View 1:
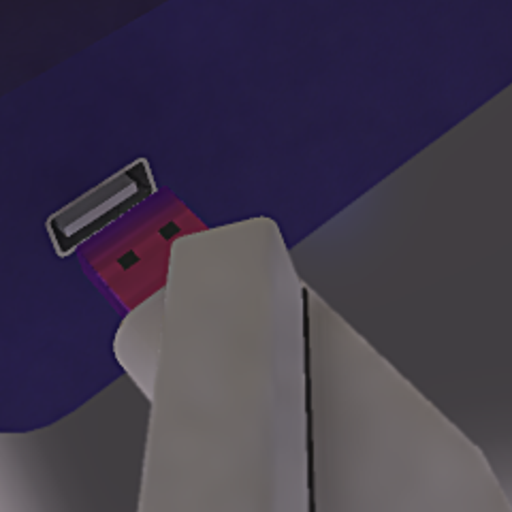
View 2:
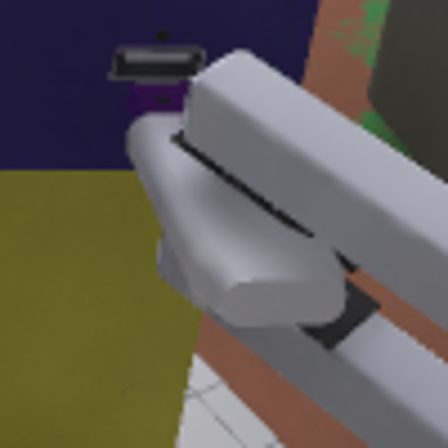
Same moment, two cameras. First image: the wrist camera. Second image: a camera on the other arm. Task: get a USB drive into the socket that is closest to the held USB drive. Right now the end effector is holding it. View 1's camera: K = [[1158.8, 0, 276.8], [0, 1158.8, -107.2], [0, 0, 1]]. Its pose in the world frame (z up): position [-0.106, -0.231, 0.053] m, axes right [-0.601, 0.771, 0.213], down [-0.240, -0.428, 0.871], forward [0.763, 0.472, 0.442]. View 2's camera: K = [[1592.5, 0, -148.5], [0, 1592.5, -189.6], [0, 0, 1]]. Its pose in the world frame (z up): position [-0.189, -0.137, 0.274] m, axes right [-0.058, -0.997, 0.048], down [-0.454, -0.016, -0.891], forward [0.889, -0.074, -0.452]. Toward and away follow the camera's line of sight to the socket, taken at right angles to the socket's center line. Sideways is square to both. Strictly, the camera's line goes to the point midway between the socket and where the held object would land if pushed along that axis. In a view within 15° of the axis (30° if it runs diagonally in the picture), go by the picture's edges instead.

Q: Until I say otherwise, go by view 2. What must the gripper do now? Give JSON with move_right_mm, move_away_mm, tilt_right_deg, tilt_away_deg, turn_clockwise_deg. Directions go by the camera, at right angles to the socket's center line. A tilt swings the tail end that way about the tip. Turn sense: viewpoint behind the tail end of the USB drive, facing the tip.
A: {"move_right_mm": 0.0, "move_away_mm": -1.0, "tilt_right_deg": -4, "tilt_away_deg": 9, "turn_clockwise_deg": 2}
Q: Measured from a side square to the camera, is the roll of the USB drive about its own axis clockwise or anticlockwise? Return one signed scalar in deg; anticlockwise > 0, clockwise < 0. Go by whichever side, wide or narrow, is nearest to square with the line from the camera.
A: -30
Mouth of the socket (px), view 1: x=102, y=206
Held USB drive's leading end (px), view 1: x=124, y=227
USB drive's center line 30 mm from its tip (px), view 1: x=299, y=416
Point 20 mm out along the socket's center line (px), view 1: x=199, y=294
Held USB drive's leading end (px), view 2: x=169, y=95
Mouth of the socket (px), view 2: x=157, y=64
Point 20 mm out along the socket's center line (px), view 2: x=191, y=152
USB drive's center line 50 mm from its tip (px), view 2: x=283, y=301
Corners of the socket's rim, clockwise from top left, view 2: x=117, y=50, x=202, y=50, x=197, y=78, x=113, y=78
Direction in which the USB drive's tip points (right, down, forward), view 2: [-0.07, -0.30, 0.95]
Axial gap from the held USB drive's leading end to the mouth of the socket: 6.1 mm
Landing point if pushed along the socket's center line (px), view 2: x=159, y=69
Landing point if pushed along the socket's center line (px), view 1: x=97, y=202
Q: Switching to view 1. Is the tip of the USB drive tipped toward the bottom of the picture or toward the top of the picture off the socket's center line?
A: Up
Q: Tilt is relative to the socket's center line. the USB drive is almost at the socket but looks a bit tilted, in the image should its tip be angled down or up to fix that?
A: its tip should be angled down.
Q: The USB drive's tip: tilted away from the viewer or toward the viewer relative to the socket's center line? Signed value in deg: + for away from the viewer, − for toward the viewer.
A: -9
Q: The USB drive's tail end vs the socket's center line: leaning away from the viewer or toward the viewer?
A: Away
